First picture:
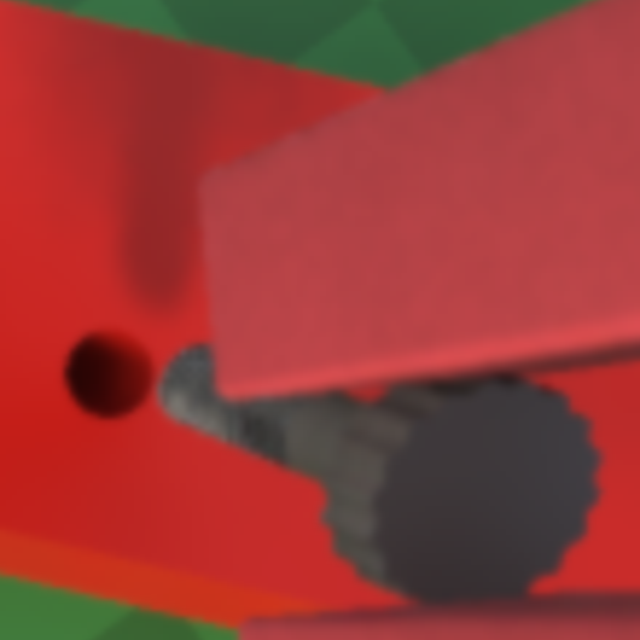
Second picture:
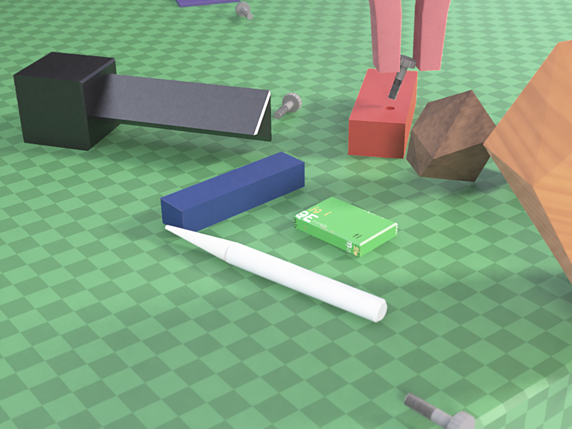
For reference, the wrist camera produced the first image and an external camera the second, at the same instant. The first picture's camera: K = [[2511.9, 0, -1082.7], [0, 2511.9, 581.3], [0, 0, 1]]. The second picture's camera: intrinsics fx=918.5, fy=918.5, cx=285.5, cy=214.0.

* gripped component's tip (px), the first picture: (196, 383)
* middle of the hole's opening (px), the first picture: (109, 373)
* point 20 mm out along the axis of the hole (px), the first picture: (354, 324)
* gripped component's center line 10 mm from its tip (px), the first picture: (332, 437)
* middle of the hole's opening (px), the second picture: (390, 108)
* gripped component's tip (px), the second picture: (391, 98)
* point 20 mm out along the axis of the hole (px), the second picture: (391, 66)
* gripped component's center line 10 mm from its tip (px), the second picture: (399, 77)
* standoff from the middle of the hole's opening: 3.9 mm
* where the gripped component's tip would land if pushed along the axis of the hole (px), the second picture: (391, 106)
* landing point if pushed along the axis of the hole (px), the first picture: (153, 390)

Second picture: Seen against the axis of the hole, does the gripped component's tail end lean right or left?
right

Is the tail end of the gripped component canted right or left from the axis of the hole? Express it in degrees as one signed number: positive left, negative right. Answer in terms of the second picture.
-18

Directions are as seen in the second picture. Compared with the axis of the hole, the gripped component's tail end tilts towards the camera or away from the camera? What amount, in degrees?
8° away

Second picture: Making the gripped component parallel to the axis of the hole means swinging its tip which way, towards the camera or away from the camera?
away

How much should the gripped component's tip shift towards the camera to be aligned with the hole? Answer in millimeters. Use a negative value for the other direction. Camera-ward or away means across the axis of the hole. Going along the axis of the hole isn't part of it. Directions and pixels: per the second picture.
2.2

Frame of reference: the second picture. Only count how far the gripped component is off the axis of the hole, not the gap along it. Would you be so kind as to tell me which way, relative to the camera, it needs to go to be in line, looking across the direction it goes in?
Toward the camera
